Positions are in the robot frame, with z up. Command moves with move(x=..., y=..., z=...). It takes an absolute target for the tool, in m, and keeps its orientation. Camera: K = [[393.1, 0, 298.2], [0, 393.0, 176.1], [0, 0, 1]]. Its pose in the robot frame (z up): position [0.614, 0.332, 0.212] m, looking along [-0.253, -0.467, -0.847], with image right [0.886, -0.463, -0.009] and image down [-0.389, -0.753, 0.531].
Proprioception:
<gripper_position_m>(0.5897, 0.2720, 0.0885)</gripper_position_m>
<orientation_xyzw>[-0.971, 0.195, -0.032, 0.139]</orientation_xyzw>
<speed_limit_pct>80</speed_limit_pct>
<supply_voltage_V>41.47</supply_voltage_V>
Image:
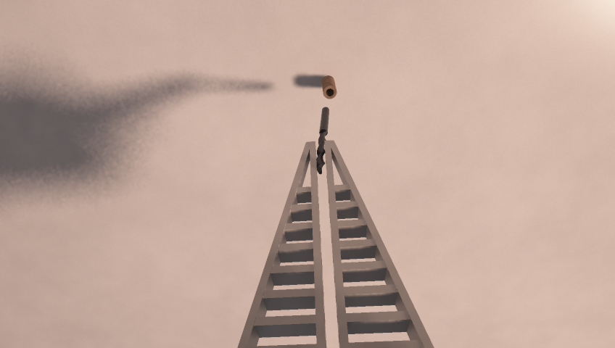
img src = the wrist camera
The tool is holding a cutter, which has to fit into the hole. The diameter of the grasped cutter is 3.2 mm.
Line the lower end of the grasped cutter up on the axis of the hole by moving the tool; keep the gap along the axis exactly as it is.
move(x=0.5934, y=0.2737, z=0.0885)
